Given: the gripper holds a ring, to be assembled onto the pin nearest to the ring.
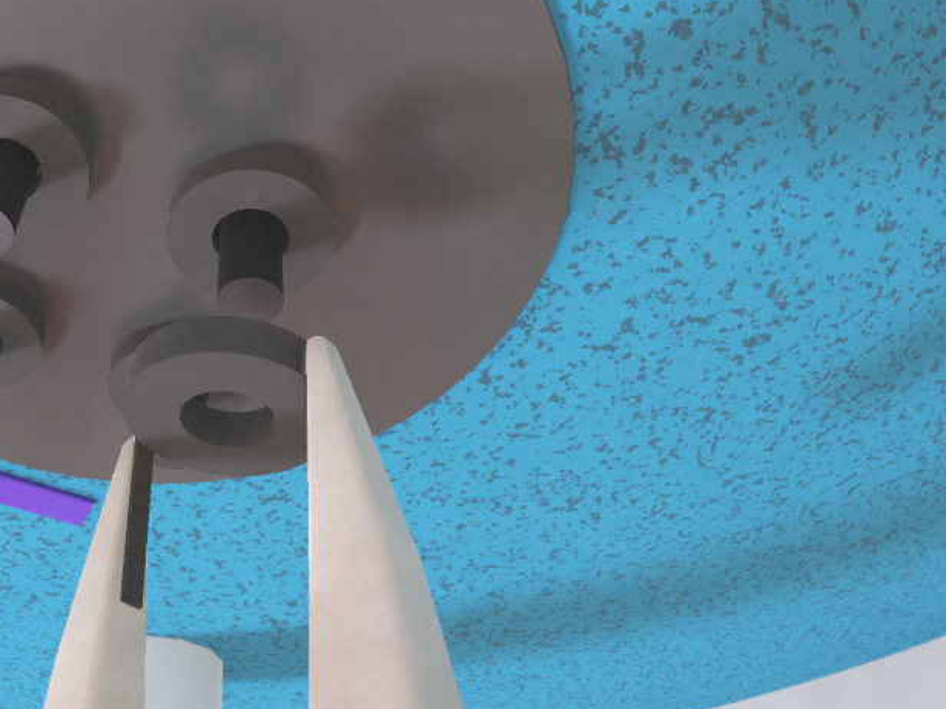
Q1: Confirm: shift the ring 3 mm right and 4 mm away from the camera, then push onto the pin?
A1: No. Swing the ring's back end 4° right and 4° towards the camera, pivoting on its leading end. Then make that move, and push it straight on.
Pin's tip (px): [250, 302]
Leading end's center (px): [232, 384]
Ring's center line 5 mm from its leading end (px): [229, 406]
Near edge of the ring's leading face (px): [231, 315]
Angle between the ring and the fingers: 6°
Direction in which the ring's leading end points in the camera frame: [0.07, -0.77, 0.64]
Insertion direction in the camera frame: [0.00, -0.73, 0.69]
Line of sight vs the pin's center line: 44°
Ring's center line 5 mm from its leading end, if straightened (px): [231, 405]
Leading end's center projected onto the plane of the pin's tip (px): [234, 289]
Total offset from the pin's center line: 5 mm
